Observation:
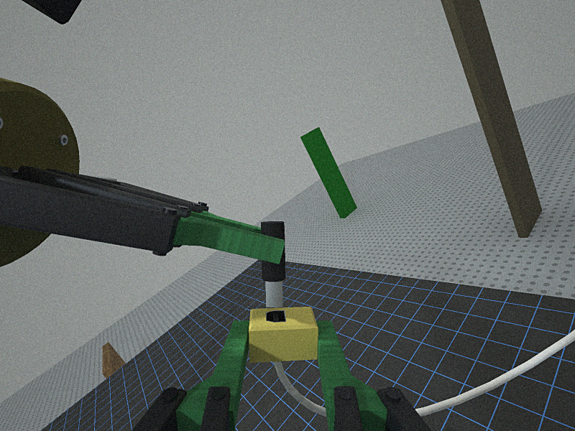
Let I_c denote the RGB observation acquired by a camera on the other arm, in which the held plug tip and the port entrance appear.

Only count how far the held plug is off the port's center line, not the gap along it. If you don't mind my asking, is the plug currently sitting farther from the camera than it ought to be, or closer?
farther
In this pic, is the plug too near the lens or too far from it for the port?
Too far
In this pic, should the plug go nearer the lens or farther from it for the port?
Nearer
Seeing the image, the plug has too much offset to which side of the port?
The left
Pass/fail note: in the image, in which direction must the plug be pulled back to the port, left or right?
Right
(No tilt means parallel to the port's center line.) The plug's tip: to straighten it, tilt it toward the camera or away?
Away, by 10°.
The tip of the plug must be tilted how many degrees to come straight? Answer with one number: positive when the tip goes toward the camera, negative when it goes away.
-10°
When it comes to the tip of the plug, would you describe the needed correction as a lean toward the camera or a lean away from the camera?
Away
